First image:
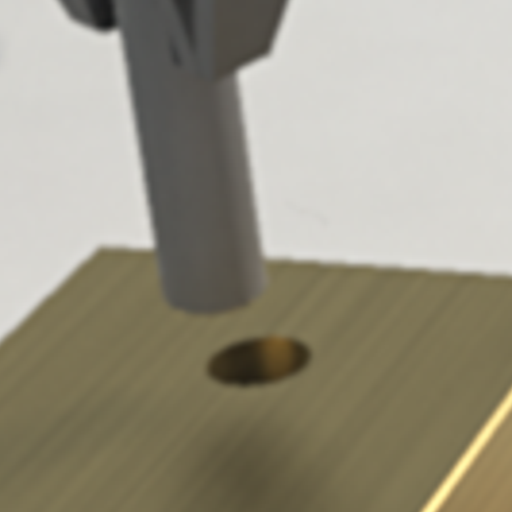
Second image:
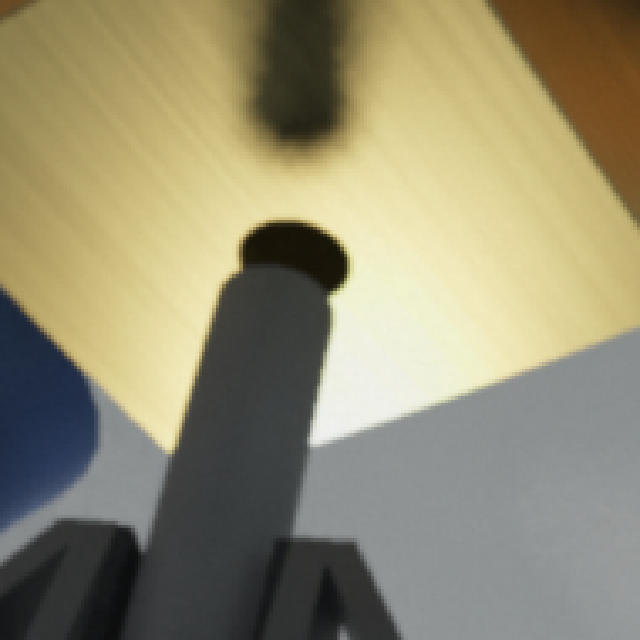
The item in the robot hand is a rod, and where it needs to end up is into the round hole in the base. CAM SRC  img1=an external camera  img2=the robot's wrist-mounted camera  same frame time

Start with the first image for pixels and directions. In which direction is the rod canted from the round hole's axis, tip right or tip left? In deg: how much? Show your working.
Tip at (215, 293)
20 mm back along its center line: (186, 101)
If it were straight, that would be at (180, 98)
The difference has a component of 5.4 px right
At about 10.92 px/mm, that's 5.4 / 10.92 = 0.5 mm
Its back end leans asin(0.5 / 20) = 1° that way, so its tip points left
Final answer: Left, 1°

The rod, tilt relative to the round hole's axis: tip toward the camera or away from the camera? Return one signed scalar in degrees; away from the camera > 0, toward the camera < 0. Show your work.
If it were straight, the rod would be seen about 65° from end-on
It's seen about 62° from end-on
Its back end leans 65 - 62 = 3° toward the camera, so its tip points away from the camera
Final answer: +3

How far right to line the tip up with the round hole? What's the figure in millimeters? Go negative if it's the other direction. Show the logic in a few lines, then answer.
Tip at (215, 293), round hole at (258, 361)
Gap along the axis ≈ 8.8 mm
Pushed straight in, it lands at (230, 374)
Its miss has a component of 30.6 px left
Scale that way ≈ 10.32 px/mm
Offset = 30.6 / 10.32 = 3.0 mm
Final answer: +3.0

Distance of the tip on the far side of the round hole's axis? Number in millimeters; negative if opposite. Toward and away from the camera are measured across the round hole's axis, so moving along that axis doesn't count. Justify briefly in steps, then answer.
The first image: tip at (215, 293), round hole at (258, 361)
The second image: tip at (277, 304), round hole at (294, 262)
Let g be the gap along the axis, d the offset away from the first image's camera, and s the offset to the right in the first image
s ≈ -3.0 mm
In the first image it looks 7.0 mm out along the axis: 0.89 g + 0.45 d = 7.0
In the second image it looks -0.8 mm across the axis (right is positive): 0.95 d - 0.31 s = -0.8
Solving: g = 8.8 mm, d = -1.8 mm
Final answer: -1.8

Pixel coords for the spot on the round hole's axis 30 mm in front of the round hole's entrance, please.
(209, 74)

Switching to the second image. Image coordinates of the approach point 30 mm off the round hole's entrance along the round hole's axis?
(249, 535)

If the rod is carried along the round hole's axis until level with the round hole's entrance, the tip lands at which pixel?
(290, 233)

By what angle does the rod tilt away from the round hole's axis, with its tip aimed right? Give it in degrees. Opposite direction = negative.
+3

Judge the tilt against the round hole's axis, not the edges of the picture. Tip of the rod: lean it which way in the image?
Left
